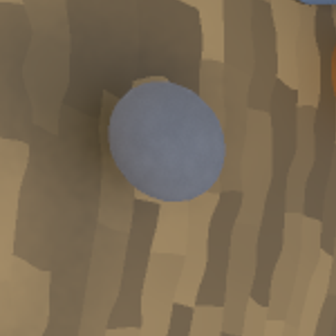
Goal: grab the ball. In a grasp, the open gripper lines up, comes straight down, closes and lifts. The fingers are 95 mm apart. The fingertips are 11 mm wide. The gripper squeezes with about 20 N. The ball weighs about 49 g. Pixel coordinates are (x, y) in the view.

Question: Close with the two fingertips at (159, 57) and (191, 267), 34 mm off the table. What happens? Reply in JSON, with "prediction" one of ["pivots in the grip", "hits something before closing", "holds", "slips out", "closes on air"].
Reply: {"prediction": "holds"}
